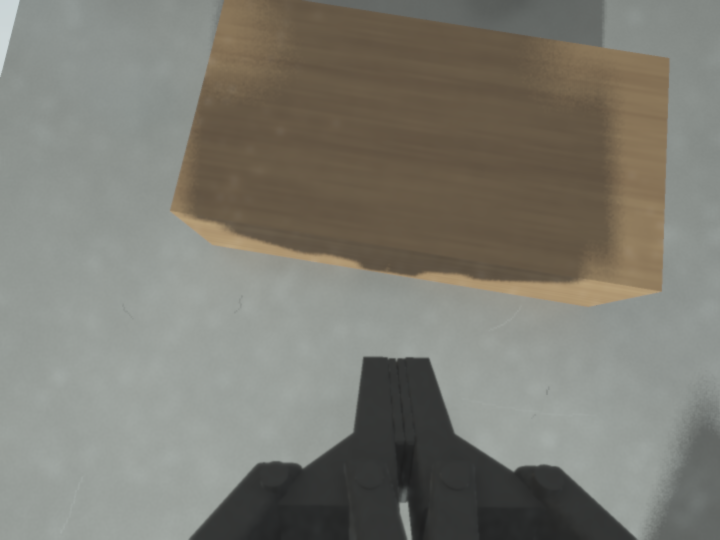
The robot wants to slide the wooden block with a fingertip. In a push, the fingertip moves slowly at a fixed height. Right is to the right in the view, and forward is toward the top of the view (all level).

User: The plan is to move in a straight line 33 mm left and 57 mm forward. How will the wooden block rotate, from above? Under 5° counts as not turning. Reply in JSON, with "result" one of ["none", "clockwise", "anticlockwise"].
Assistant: {"result": "clockwise"}
